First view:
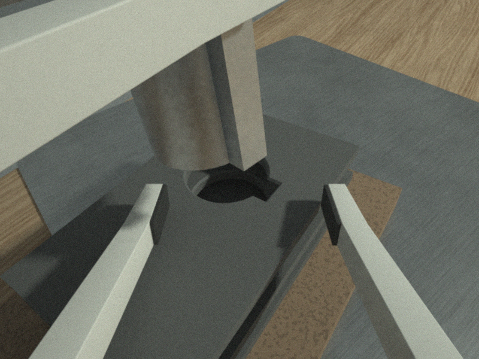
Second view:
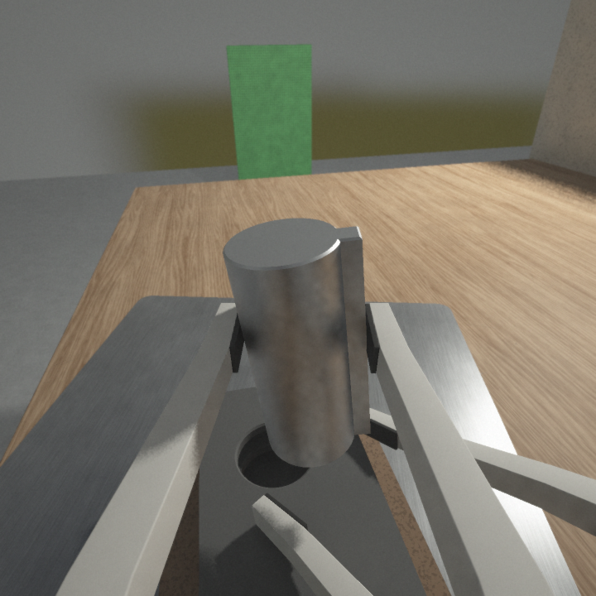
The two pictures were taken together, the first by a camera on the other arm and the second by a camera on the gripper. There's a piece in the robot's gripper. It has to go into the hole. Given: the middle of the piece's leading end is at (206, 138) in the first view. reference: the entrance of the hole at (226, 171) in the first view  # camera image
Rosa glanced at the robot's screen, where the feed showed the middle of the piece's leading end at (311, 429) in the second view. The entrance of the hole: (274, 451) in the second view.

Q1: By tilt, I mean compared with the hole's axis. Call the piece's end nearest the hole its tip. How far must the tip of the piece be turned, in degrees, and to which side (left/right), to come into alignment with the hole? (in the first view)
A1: 5 degrees, left
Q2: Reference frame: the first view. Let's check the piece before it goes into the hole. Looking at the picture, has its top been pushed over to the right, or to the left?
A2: Left
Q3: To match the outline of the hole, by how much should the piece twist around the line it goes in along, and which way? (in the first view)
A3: Anticlockwise, 13°.
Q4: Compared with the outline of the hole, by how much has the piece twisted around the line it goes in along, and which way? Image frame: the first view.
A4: Clockwise, 13°.
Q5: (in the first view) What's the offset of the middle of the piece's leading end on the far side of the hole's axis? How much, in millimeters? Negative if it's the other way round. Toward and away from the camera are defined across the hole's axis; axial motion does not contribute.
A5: -26.9
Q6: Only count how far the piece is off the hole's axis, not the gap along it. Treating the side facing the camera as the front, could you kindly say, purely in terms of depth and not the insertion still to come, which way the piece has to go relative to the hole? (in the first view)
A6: Toward the back
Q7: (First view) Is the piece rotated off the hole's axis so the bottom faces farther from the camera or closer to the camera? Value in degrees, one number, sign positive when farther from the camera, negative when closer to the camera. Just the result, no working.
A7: -4
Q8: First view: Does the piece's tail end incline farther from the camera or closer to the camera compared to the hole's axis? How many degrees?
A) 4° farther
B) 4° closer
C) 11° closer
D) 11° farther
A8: A
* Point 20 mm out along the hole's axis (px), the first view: (222, 136)
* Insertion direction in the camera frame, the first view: [0.05, 0.72, 0.69]
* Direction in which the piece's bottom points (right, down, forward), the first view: [0.14, 0.76, 0.64]
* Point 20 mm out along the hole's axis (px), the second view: (272, 424)
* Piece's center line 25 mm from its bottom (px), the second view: (304, 385)
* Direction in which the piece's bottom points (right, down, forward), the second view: [0.12, 0.84, 0.53]
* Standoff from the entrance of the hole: 40.2 mm
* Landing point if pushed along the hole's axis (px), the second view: (311, 489)
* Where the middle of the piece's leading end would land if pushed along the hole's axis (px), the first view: (217, 217)
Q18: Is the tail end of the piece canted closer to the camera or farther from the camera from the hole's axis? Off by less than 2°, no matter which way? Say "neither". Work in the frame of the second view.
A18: neither
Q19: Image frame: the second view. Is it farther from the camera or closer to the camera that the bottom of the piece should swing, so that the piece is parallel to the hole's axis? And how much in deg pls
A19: 1° closer
